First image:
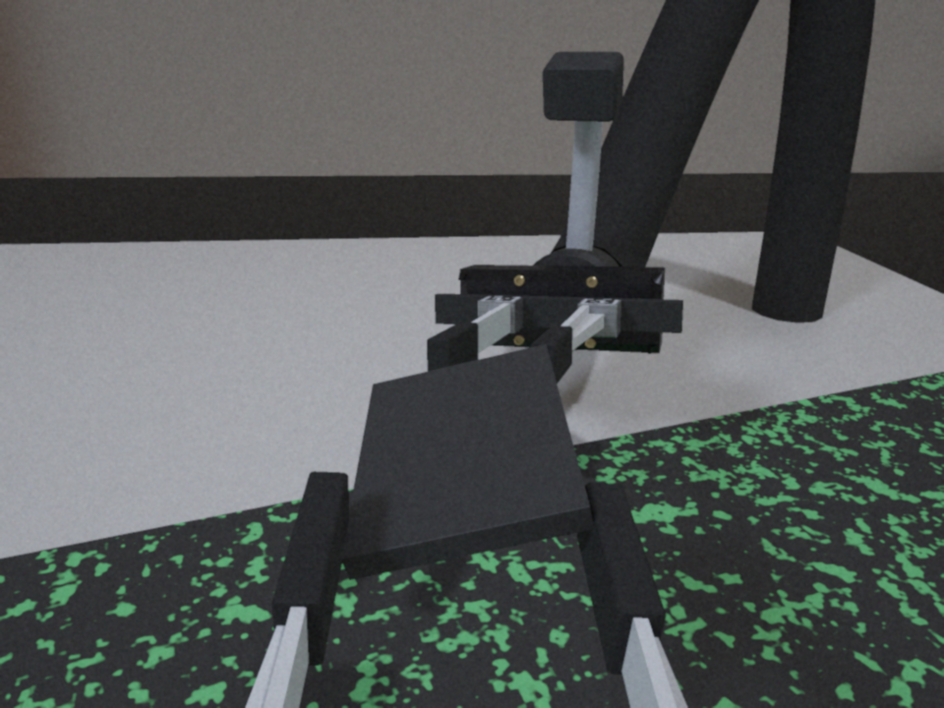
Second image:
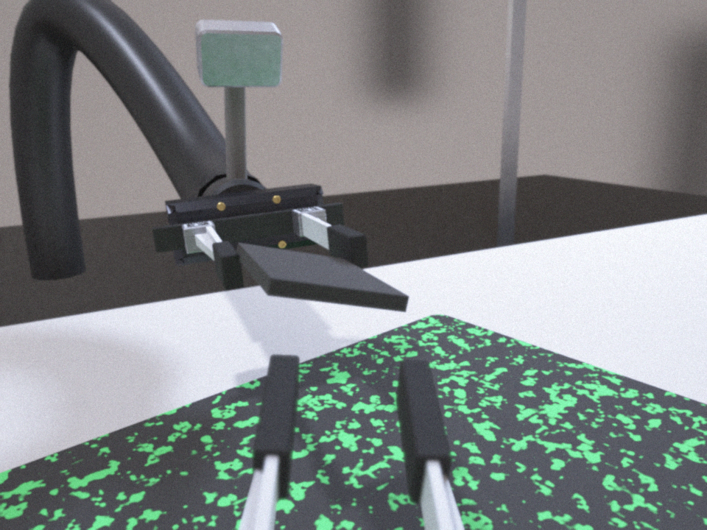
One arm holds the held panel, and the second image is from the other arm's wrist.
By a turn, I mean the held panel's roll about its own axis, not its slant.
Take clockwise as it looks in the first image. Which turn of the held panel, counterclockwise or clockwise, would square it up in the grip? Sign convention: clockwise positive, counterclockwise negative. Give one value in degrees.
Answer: 18

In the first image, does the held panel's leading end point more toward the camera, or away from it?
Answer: Away

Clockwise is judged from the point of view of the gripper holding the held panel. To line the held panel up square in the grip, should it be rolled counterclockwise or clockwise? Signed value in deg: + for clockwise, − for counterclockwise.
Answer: 18
